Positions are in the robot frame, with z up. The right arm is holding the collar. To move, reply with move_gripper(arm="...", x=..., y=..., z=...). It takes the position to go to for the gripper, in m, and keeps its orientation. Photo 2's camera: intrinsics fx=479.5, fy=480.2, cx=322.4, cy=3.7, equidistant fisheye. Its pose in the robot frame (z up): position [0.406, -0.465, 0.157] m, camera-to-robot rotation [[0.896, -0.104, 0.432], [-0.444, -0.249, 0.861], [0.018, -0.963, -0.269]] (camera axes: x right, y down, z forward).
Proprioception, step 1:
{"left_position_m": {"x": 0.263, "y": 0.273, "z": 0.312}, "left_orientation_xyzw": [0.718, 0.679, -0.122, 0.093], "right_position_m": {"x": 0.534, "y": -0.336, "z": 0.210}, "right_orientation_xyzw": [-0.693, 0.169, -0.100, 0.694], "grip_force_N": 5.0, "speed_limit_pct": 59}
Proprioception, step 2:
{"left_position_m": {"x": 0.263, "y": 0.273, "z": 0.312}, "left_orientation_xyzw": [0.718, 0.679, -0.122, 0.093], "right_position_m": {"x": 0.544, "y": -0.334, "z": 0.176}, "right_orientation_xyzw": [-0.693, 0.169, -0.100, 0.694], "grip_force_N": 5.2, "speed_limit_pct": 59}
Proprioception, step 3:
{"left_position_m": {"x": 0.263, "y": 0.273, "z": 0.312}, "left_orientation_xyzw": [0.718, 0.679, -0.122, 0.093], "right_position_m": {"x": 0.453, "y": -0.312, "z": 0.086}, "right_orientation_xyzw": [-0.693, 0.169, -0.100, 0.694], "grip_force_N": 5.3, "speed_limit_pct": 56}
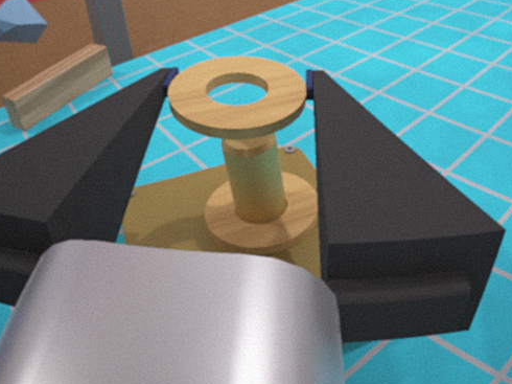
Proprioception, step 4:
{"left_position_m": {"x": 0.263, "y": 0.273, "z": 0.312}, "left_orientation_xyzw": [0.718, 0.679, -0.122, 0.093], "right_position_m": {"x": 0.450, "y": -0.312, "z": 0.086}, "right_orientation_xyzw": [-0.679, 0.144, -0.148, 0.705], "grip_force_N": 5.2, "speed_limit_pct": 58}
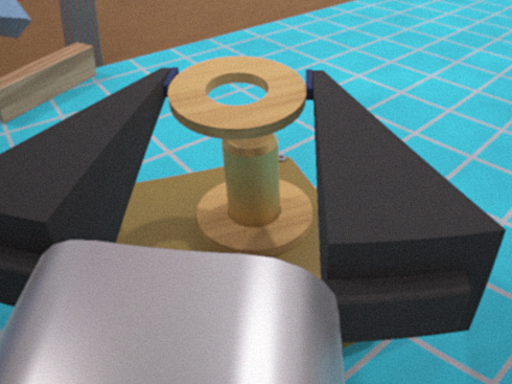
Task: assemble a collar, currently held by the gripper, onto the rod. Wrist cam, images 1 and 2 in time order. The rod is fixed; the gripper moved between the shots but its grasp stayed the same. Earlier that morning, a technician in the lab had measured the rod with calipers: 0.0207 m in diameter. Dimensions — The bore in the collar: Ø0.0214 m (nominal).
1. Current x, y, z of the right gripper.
{"x": 0.450, "y": -0.312, "z": 0.086}
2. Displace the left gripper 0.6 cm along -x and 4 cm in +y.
move_gripper(arm="left", x=0.257, y=0.313, z=0.312)
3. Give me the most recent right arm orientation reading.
[-0.679, 0.144, -0.148, 0.705]
